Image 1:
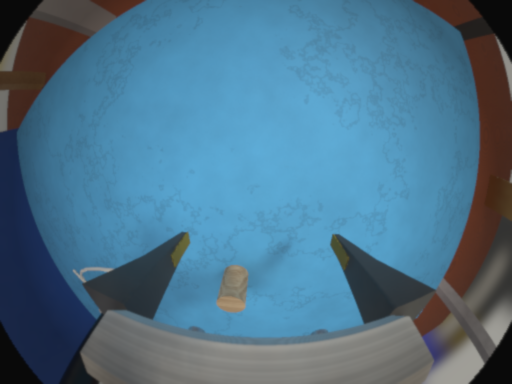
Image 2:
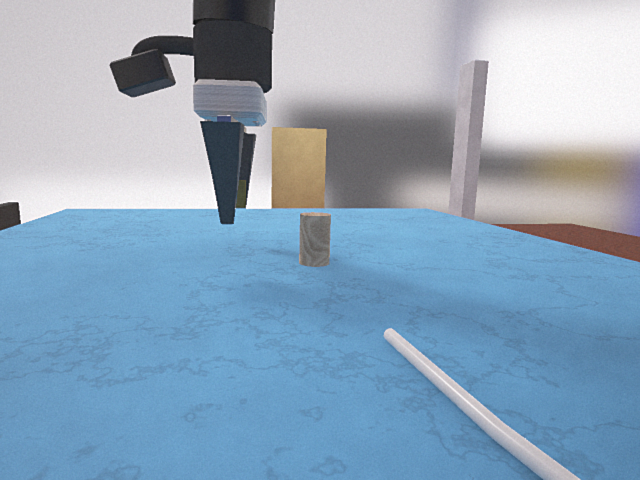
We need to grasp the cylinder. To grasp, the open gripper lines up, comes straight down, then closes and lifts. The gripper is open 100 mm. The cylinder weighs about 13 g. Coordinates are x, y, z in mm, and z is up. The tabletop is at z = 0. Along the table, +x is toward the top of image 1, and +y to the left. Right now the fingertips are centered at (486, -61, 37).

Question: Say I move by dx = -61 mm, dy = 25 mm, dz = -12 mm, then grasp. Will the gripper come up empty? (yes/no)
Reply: no

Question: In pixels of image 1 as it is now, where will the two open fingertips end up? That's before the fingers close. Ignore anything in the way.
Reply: (182, 279) and (286, 286)
